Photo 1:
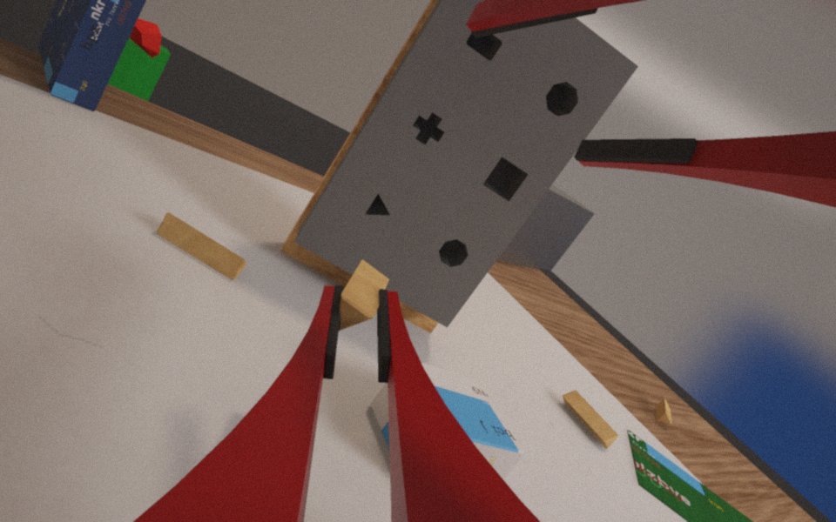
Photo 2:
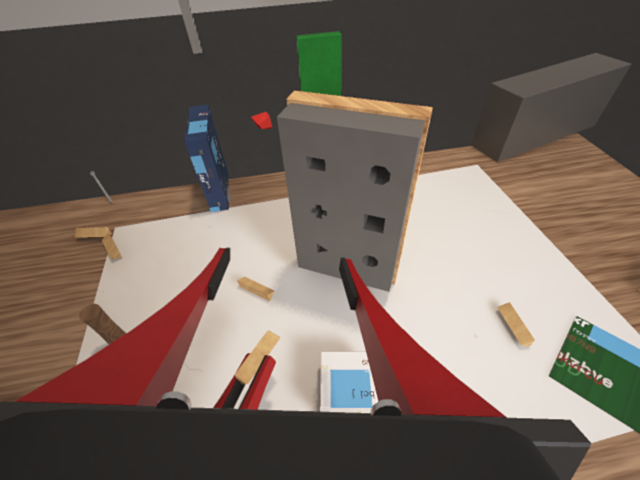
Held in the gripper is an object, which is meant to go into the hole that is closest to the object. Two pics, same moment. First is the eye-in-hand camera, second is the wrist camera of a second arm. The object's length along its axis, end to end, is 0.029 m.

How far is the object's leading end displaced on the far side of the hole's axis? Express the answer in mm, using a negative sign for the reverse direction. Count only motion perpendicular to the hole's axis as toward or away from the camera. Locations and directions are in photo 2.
+1.6

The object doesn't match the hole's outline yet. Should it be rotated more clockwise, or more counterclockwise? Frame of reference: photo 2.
It should be rotated more clockwise.

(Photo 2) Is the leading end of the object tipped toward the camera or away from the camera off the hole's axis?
toward

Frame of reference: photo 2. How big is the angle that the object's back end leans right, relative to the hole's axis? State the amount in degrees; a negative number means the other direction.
-9

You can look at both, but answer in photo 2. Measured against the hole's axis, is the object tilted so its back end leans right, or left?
left

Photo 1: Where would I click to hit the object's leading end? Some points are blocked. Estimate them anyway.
(370, 276)

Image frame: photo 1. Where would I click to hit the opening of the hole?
(377, 207)

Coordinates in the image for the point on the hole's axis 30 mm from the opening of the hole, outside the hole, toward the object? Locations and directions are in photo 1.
(378, 233)

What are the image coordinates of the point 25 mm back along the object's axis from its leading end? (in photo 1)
(353, 309)

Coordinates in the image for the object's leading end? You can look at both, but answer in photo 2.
(274, 335)

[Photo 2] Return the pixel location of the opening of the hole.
(320, 248)

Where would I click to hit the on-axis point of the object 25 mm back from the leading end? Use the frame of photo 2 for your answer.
(246, 374)

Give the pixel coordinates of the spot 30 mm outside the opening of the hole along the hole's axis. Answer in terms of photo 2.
(304, 283)

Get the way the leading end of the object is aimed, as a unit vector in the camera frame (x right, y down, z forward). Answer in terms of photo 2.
[0.50, -0.64, 0.58]

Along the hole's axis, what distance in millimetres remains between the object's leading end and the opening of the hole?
66.8 mm

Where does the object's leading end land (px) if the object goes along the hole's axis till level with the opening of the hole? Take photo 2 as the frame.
(317, 248)

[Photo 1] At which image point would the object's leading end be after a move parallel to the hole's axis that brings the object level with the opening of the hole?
(370, 206)
